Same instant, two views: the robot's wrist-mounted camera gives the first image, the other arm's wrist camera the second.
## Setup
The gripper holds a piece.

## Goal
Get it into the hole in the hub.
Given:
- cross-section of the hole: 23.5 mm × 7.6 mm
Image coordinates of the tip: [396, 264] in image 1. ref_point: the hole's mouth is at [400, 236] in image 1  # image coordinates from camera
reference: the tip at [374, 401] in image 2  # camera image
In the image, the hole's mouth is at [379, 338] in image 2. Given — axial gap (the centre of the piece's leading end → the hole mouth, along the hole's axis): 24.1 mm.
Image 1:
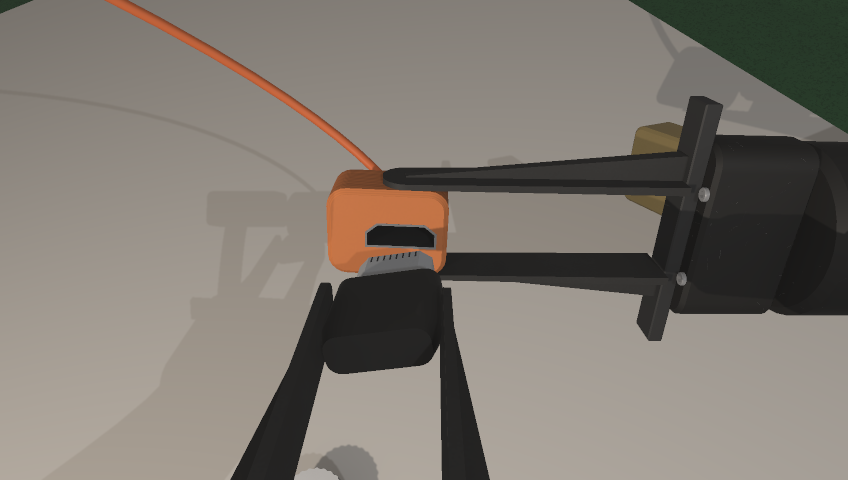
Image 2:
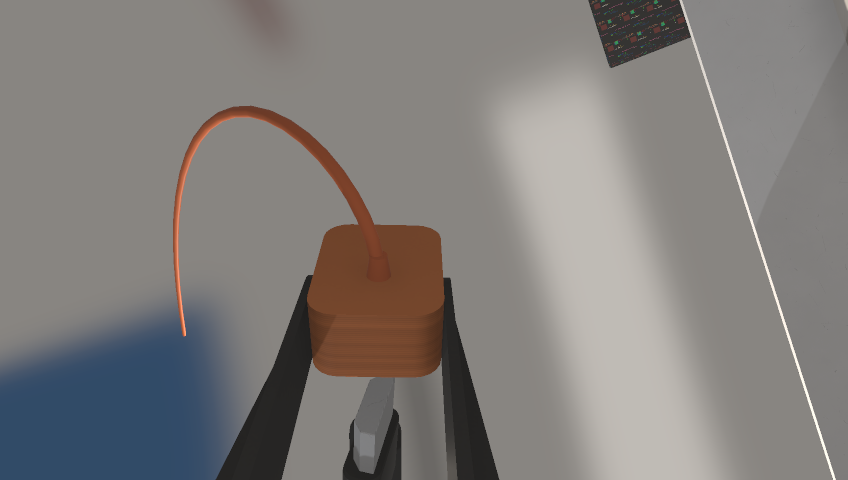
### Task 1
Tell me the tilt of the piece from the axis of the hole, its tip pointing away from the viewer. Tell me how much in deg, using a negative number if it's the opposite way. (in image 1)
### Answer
3
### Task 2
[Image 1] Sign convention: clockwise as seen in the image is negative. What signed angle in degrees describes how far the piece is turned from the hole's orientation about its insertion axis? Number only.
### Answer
12
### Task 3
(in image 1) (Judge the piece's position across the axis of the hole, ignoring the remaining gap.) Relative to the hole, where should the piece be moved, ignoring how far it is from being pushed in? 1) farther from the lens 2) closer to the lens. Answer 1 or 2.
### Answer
1
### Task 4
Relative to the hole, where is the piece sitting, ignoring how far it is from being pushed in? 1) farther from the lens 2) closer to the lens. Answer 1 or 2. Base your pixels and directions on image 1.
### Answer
2
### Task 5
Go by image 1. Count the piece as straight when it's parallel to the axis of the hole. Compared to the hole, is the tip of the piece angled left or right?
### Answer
Right.
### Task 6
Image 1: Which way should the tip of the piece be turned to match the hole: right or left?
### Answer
Left
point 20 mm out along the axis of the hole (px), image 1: [397, 263]
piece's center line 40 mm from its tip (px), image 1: [381, 333]
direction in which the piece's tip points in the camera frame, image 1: [0.05, -0.39, 0.92]
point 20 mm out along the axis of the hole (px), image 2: [380, 392]
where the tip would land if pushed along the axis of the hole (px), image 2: [372, 338]
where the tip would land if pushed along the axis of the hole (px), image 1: [400, 231]
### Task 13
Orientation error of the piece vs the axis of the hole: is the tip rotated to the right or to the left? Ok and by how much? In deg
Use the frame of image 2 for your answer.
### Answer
right, 3°
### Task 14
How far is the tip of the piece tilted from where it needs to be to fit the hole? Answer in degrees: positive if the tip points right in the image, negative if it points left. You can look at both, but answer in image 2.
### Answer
+3°
